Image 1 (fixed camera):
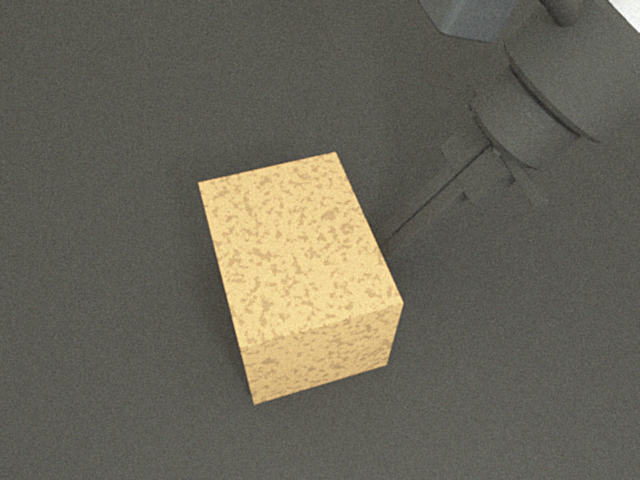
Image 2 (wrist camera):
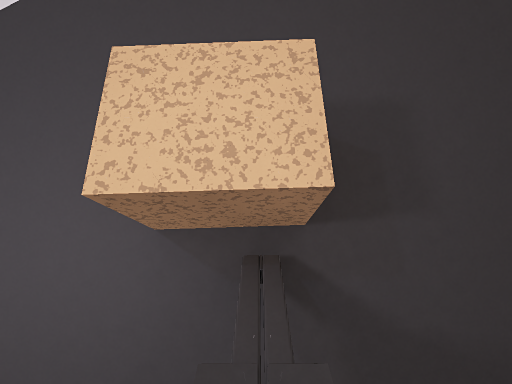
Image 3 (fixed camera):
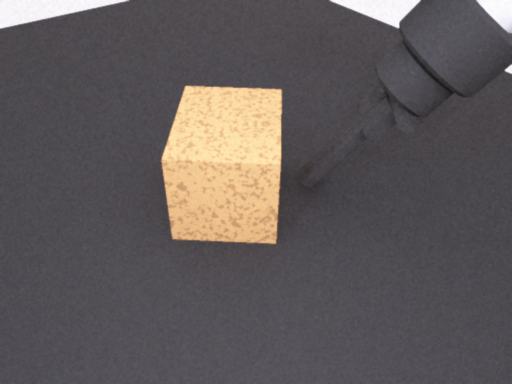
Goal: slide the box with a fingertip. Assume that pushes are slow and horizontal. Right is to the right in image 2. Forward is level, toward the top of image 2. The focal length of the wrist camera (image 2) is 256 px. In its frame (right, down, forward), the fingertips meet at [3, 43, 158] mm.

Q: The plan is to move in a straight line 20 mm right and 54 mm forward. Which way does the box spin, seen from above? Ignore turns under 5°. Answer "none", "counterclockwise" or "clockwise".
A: counterclockwise
